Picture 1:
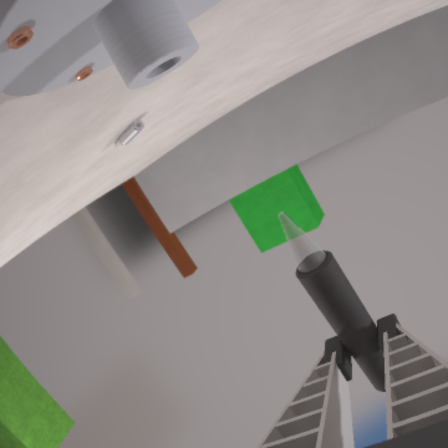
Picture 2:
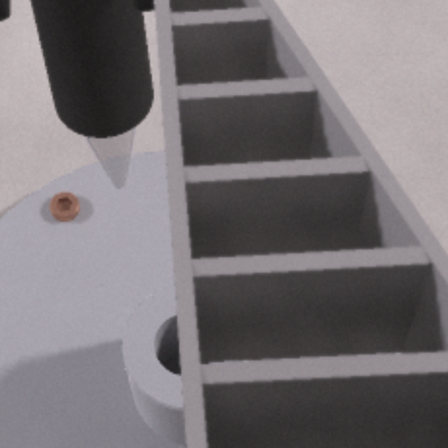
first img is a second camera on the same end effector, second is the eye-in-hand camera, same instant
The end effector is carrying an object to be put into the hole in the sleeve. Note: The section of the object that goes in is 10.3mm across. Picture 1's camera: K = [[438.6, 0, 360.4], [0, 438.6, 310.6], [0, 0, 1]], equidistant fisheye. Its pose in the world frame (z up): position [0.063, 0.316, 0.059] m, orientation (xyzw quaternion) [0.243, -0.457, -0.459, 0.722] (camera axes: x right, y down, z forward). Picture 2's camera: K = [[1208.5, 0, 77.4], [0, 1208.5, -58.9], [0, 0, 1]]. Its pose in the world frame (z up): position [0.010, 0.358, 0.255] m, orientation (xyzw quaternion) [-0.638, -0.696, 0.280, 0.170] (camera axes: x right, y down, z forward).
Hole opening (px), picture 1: (163, 67)
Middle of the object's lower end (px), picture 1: (280, 213)
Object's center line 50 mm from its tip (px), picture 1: (352, 323)
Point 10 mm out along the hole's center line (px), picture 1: (179, 95)
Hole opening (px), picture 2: (185, 344)
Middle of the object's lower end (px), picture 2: (119, 182)
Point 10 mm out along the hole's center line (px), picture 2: (182, 325)
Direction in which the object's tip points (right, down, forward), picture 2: [0.13, 0.71, 0.70]
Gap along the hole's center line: 57.4 mm
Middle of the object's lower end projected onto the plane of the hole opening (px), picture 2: (147, 318)
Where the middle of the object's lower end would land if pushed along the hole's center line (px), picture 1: (189, 55)

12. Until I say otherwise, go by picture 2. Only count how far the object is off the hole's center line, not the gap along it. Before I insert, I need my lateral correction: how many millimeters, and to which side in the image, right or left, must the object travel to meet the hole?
6.2 mm, right

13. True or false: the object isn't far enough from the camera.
False

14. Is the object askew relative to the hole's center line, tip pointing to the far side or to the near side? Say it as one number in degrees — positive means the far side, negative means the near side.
-8

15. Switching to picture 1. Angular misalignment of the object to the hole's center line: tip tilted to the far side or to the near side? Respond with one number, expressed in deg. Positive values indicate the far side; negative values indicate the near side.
-7
